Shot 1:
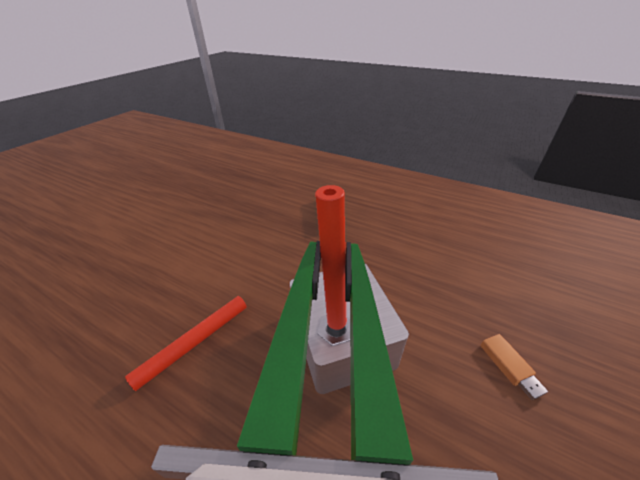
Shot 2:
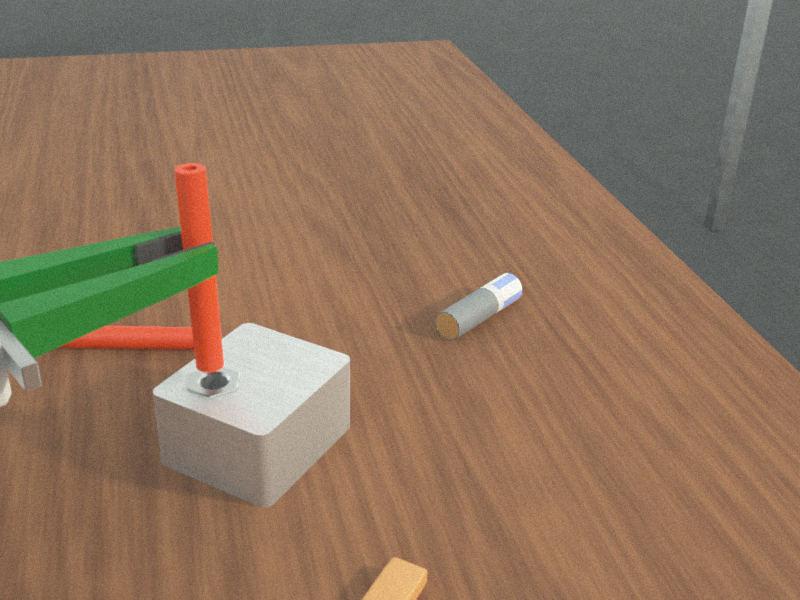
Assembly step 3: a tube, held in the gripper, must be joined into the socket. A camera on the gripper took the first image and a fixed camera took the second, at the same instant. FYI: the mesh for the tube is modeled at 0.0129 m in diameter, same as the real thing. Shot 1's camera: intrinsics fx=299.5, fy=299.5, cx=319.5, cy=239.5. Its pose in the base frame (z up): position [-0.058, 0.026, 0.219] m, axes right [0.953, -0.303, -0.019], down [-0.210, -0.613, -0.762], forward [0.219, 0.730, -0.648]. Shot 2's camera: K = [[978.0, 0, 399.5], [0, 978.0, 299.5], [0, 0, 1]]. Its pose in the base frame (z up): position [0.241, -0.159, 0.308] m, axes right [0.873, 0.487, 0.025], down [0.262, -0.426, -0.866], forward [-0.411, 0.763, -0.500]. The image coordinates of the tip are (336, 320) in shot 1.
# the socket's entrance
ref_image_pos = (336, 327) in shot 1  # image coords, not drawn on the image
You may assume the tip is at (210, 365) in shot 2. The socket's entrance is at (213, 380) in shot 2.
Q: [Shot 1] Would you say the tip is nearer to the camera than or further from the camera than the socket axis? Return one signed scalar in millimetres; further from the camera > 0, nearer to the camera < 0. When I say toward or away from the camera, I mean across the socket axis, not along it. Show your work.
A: Shot 1: tip at (336, 320), socket at (336, 327)
Shot 2: tip at (210, 365), socket at (213, 380)
Let g be the gap along the axis, d the offset away from shot 1's camera, and s the offset to the right in shot 1
s ≈ 0.4 mm
In shot 1 it looks 4.0 mm out along the axis: 0.55 g + 0.83 d = 4.0
In shot 2 it looks 7.2 mm out along the axis: 0.83 g + 0.26 d - 0.5 s = 7.2
Solving: g = 9.3 mm, d = -1.4 mm
Answer: -1.4
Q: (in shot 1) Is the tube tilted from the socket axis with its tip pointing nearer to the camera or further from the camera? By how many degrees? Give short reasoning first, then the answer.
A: If it were straight, the tube would be seen about 35° from end-on
It's seen about 35° from end-on
Its tail end leans 35 - 35 = 0°
Answer: 0°
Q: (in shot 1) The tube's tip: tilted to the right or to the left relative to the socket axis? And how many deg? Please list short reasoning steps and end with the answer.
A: Tip at (336, 320)
50 mm back along its center line: (333, 266)
If it were straight, that would be at (338, 267)
The difference has a component of 4.6 px to the left
At about 1.84 px/mm, that's 4.6 / 1.84 = 2.5 mm
Its tail end leans asin(2.5 / 50) = 3° that way, so its tip points to the right
Answer: Right, 3°
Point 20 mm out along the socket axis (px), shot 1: (336, 309)
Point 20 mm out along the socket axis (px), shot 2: (210, 344)
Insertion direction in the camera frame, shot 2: [-0.03, 0.87, 0.50]
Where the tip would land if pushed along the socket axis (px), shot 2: (211, 381)
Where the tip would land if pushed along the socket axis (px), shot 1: (336, 329)
